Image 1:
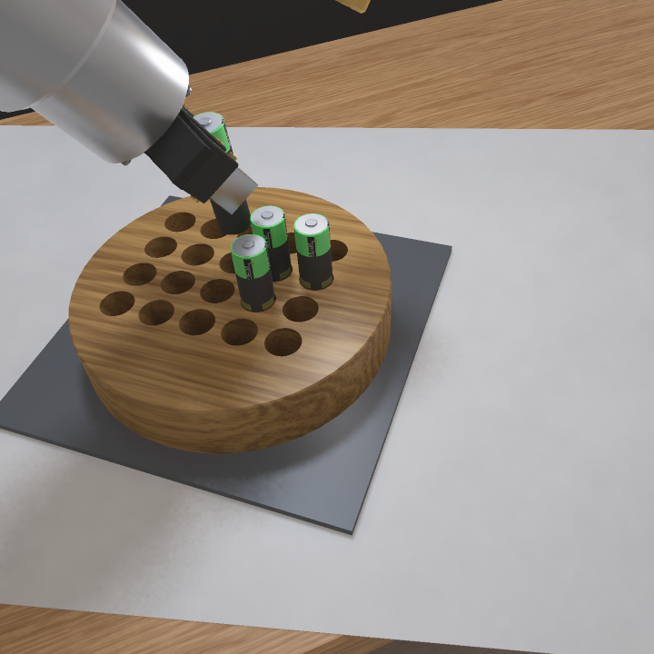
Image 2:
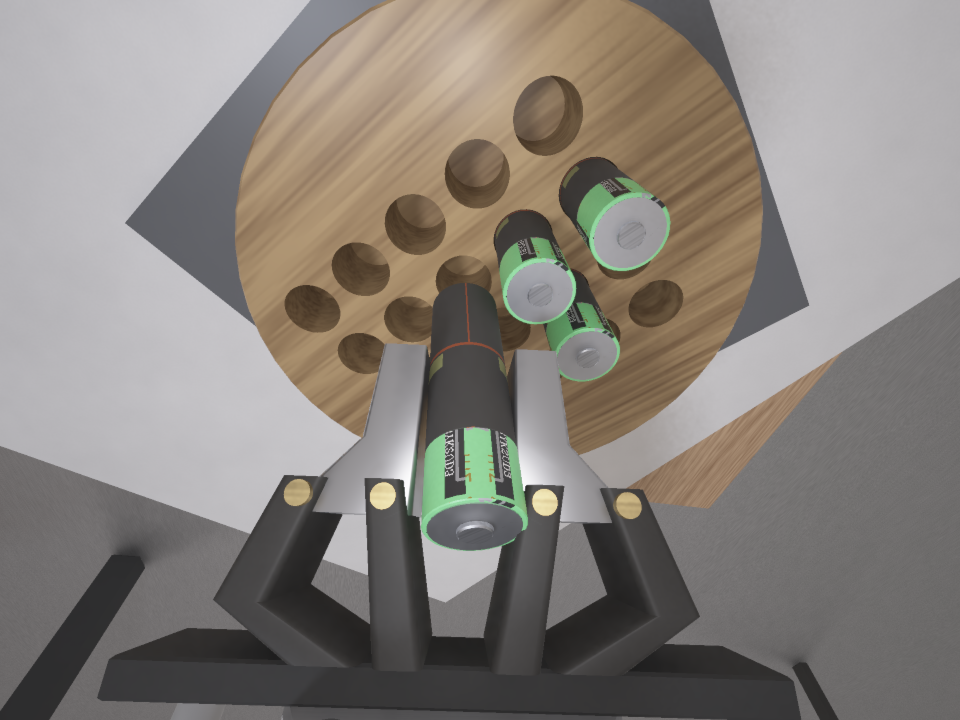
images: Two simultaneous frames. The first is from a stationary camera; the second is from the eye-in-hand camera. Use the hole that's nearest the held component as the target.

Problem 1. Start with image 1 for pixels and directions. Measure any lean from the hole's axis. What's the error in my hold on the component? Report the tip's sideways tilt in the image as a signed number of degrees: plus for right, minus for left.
5°
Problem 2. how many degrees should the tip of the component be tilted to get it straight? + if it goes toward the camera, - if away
+4°
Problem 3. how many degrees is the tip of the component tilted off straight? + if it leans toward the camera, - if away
-4°
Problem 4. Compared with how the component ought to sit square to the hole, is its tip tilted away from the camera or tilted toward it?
Away from the camera
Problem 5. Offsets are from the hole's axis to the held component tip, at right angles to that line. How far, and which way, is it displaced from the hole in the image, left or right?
3.8 mm right
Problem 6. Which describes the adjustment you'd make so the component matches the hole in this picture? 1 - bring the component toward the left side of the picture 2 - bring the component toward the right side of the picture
1
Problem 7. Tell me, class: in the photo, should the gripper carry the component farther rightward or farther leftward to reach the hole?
It should carry it farther leftward.
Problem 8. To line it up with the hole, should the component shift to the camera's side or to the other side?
the camera's side
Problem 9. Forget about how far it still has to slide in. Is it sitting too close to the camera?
No
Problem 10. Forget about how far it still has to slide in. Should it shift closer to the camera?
Yes
